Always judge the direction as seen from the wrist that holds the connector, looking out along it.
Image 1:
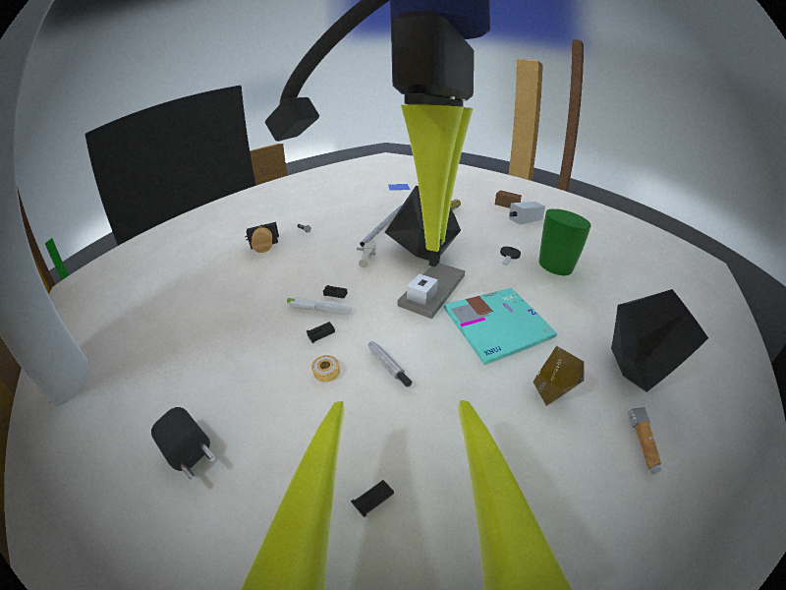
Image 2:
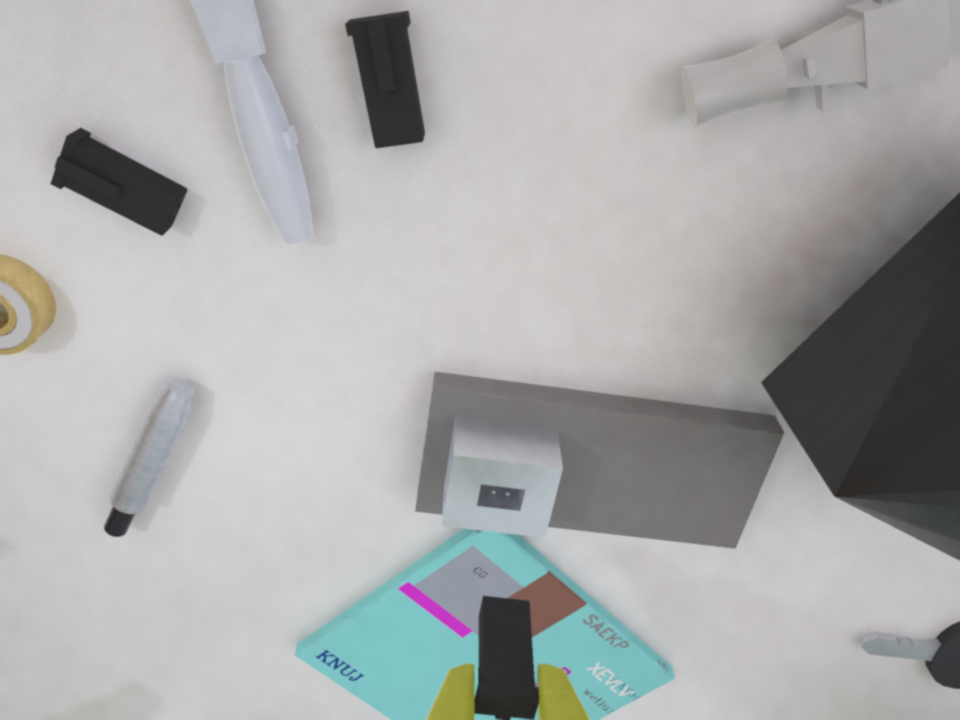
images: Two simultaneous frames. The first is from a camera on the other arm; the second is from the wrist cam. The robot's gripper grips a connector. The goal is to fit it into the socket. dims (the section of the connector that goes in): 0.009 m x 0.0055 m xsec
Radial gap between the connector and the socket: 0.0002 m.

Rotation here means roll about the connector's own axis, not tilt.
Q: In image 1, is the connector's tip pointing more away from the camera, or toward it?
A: Away
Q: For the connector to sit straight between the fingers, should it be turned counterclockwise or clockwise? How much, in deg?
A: 9° counterclockwise
